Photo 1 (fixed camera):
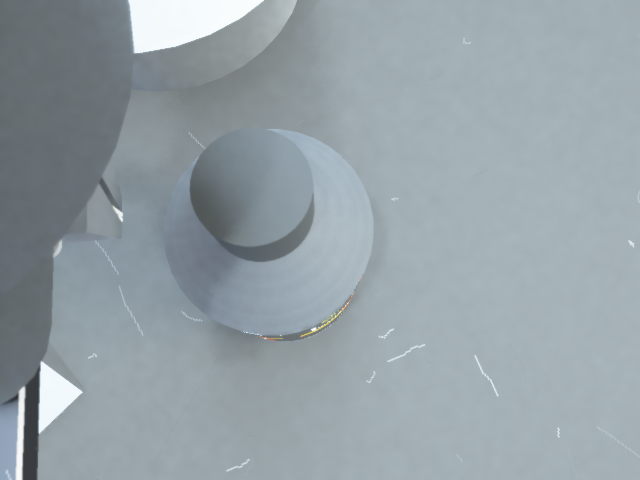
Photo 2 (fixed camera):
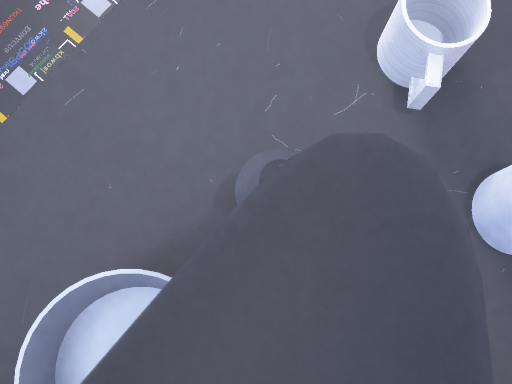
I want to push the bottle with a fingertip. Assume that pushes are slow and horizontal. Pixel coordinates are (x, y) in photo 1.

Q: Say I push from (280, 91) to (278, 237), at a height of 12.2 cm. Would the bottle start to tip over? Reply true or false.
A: true
